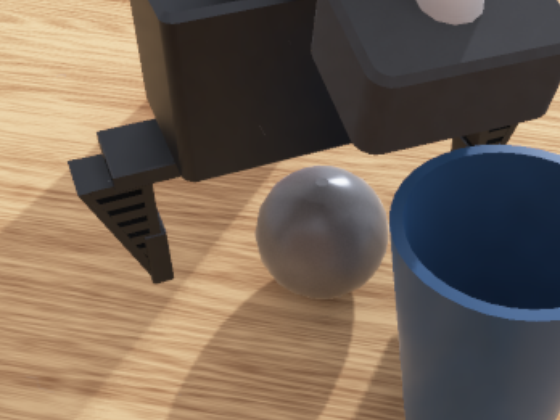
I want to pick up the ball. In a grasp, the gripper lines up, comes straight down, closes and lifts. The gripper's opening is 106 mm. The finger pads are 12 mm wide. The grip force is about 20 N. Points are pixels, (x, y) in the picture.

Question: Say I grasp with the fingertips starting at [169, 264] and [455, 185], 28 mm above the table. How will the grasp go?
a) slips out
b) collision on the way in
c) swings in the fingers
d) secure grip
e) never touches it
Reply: d
